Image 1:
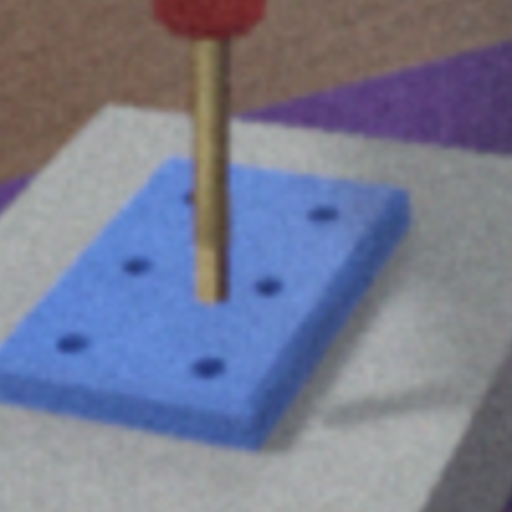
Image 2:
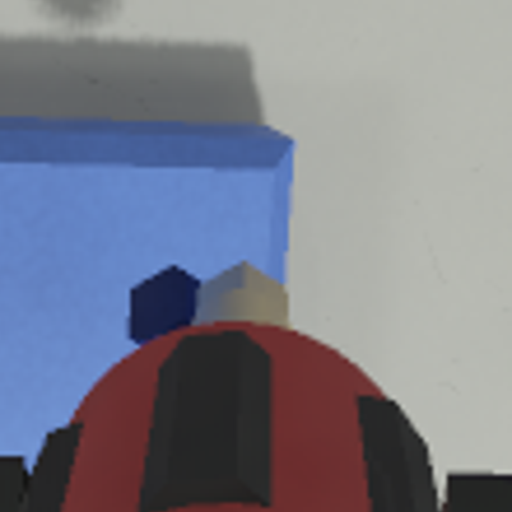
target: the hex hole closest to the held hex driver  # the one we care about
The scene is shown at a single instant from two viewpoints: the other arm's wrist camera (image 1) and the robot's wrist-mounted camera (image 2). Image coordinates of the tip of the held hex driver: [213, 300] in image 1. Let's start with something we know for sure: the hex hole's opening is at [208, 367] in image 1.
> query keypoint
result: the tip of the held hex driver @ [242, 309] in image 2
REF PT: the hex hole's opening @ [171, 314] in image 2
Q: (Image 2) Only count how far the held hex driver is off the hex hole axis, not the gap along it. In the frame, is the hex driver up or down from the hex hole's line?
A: It's up from the line in the frame.

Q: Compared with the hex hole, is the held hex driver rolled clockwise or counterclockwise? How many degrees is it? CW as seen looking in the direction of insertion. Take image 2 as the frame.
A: 1.8° counterclockwise

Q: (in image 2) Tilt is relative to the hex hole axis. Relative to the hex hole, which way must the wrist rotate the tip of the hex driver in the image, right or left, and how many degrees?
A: Left, 15.5 degrees

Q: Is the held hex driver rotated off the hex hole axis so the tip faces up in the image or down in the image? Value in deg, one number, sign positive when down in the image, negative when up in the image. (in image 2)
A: -0.4
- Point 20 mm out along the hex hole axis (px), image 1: [195, 270]
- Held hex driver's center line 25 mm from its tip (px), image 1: [211, 155]
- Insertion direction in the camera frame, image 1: [0.08, 0.79, 0.61]
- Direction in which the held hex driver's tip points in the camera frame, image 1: [0.00, 0.92, 0.40]
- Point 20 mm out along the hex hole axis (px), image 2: [245, 372]
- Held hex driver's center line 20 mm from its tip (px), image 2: [239, 378]
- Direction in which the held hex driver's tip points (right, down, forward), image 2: [0.02, -0.37, 0.93]
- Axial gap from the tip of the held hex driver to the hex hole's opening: 15.1 mm
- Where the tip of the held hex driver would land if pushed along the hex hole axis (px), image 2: [186, 269]
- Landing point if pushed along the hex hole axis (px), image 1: [222, 373]

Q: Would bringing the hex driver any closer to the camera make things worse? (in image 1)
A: Yes

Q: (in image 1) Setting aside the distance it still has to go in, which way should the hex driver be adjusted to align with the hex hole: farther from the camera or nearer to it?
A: Farther

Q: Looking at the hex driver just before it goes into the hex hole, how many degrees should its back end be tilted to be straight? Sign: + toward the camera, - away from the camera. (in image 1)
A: +14.2°

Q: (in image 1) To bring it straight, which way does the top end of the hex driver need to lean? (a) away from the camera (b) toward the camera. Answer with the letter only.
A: b
